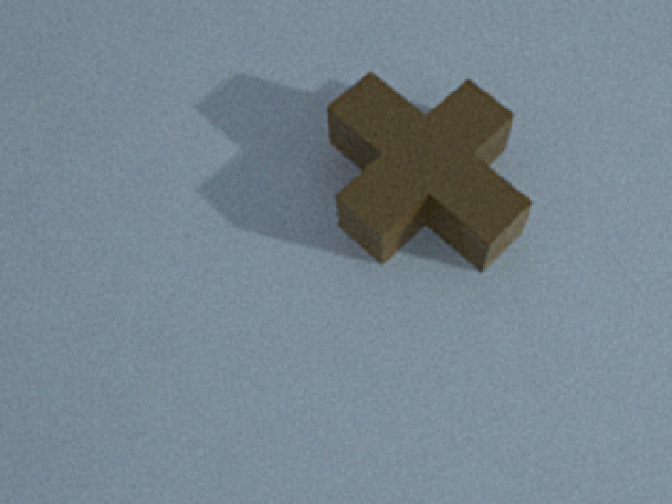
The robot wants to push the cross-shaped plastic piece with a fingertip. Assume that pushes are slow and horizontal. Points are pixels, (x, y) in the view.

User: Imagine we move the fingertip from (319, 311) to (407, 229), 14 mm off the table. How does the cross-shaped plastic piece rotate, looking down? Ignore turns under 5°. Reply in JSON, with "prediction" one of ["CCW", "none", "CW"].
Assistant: {"prediction": "CCW"}
